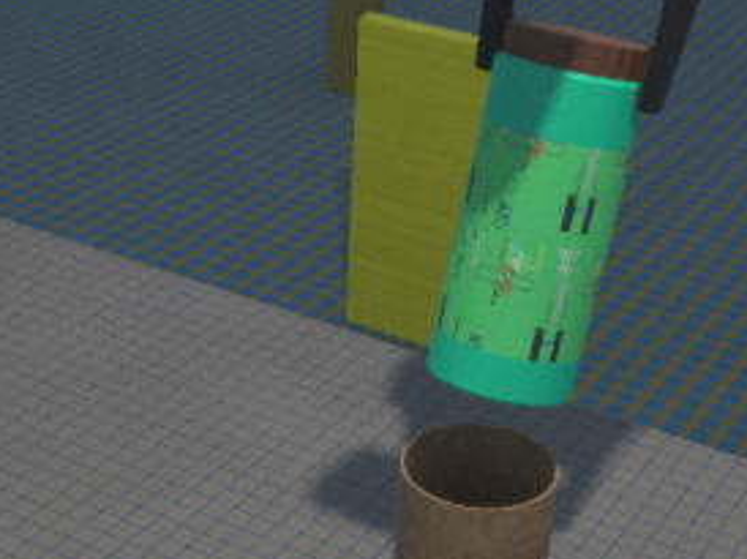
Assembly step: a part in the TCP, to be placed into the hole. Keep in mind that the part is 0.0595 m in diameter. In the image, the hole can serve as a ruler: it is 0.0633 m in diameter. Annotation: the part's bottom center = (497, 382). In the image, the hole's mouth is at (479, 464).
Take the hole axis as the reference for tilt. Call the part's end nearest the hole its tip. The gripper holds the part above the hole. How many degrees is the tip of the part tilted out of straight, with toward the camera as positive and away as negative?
+14°
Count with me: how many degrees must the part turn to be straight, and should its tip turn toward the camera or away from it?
14 degrees, away from the camera.
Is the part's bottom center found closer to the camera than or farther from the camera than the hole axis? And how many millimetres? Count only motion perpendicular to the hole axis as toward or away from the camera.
Closer, 2 mm
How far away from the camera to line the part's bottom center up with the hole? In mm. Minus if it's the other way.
2
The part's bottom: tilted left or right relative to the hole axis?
Left
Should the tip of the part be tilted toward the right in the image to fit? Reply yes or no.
yes
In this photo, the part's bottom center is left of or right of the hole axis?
Right
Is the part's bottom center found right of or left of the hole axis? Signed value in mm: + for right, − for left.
4
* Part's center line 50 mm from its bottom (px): (525, 264)
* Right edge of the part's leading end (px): (565, 397)
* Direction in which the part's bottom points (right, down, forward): [-0.20, 0.94, 0.27]
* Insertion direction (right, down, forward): [-0.03, 0.87, 0.49]
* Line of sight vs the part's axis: 74°
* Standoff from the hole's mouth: 42 mm
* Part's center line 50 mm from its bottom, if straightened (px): (508, 271)
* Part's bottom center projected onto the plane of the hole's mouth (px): (489, 468)
